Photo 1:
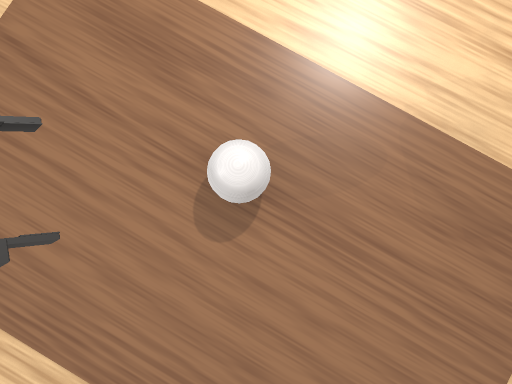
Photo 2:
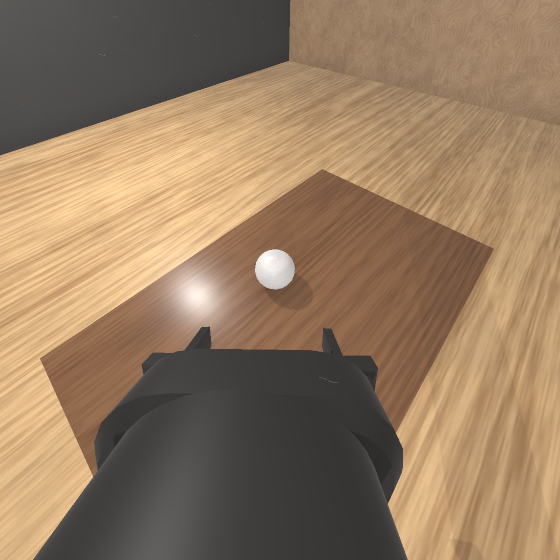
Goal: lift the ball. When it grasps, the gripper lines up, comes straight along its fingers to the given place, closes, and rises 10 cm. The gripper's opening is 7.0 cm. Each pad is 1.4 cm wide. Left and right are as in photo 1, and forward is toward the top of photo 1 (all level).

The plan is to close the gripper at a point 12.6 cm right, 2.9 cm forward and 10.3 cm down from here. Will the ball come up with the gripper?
Yes.
